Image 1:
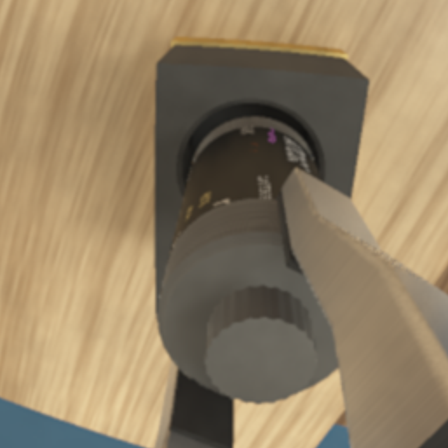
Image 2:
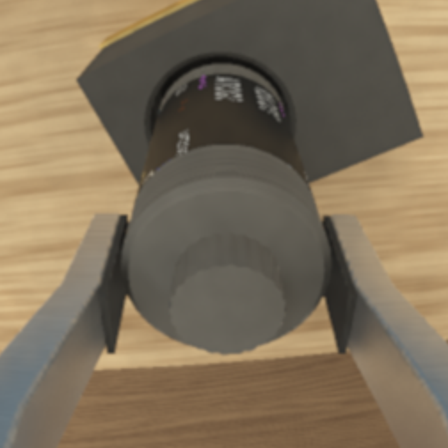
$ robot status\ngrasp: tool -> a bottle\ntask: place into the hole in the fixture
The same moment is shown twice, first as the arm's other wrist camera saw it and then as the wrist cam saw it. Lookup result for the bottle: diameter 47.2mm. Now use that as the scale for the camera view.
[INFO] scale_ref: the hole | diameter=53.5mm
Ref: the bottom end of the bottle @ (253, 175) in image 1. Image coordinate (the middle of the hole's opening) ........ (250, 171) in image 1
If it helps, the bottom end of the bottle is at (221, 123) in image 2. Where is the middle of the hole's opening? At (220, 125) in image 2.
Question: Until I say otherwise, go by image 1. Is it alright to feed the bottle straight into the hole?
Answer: Yes. It's lined up and straight, so push it straight in.
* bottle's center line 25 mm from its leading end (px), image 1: (254, 200)
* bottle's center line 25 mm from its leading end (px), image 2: (222, 149)
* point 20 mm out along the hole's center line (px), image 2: (220, 145)
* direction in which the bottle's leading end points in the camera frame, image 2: [-0.01, -0.53, 0.85]
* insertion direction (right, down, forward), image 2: [-0.01, -0.53, 0.85]
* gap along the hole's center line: 1.4 mm
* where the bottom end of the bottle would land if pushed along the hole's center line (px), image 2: (221, 122)
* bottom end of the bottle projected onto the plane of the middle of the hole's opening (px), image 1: (253, 174)
